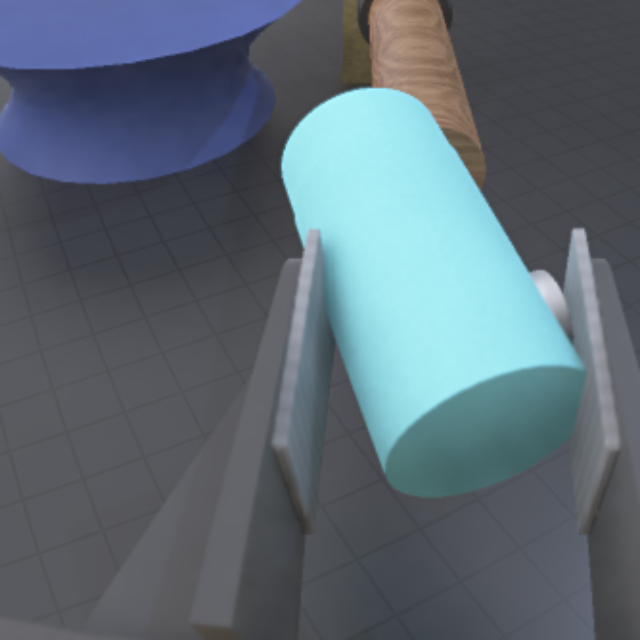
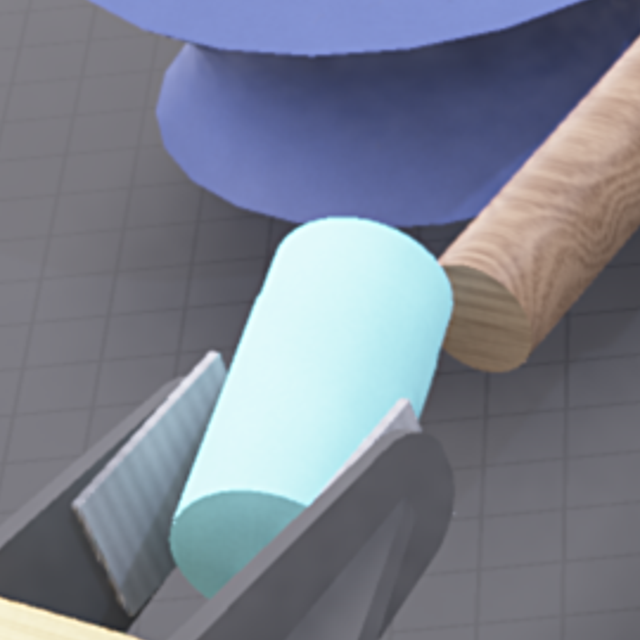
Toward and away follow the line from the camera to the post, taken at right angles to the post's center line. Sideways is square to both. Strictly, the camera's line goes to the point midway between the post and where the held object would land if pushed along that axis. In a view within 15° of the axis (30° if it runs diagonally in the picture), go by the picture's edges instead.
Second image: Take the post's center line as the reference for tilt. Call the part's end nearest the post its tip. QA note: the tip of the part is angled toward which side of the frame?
Left

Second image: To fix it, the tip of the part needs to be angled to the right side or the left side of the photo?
It needs to be angled to the right side.

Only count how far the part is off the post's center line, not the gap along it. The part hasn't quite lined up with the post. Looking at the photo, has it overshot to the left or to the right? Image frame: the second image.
It has overshot to the left.

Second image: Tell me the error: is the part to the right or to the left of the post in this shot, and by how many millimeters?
To the left, 12.6 millimeters
